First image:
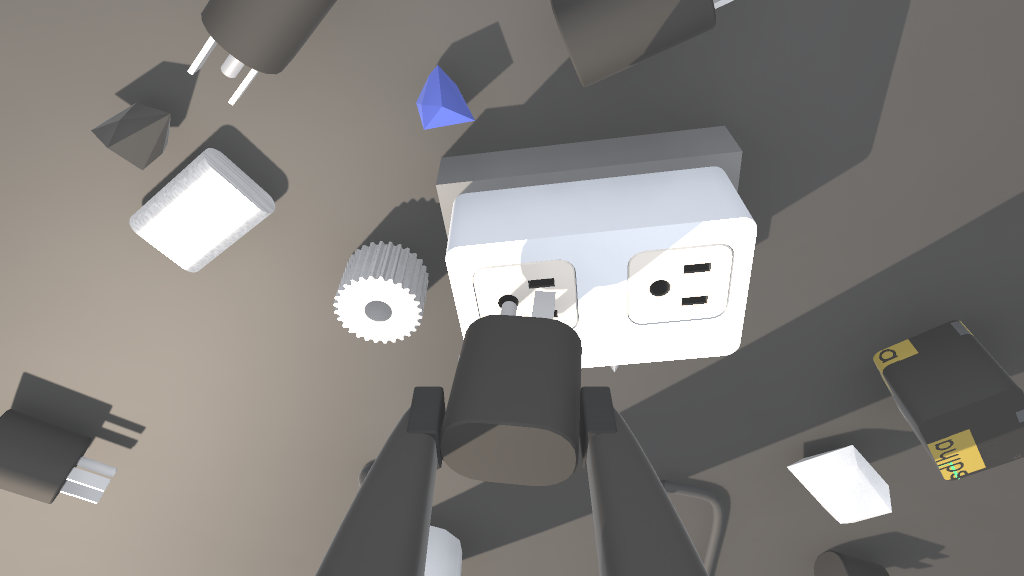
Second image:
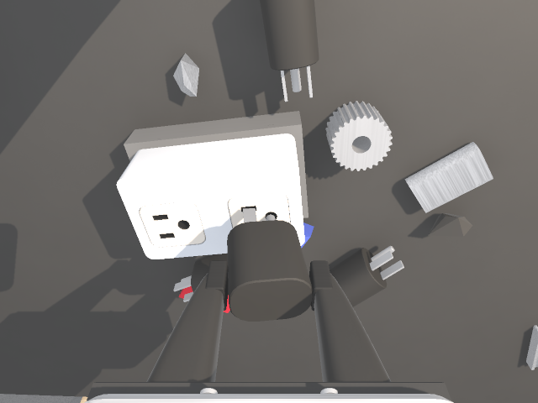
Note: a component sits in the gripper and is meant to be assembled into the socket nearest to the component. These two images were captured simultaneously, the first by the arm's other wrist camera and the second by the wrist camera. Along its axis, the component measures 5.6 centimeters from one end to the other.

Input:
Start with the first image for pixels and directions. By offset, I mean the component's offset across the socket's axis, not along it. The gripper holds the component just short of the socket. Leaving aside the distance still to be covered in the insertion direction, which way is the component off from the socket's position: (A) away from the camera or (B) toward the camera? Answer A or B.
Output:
A
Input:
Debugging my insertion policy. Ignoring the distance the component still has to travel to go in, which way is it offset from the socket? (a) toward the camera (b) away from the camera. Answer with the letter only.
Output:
b
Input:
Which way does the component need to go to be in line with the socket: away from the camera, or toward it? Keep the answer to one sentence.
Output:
It needs to go toward the camera.
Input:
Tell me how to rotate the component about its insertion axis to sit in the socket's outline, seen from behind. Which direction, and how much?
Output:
Counterclockwise, 7 degrees
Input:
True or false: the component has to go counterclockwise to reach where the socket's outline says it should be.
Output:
True.
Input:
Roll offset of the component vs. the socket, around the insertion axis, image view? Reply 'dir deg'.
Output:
cw 7
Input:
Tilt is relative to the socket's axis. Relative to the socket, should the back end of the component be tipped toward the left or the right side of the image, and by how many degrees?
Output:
Toward the right side, 7 degrees
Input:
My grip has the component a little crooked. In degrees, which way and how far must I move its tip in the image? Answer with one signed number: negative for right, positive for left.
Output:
7°
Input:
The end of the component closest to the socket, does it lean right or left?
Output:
It leans right.
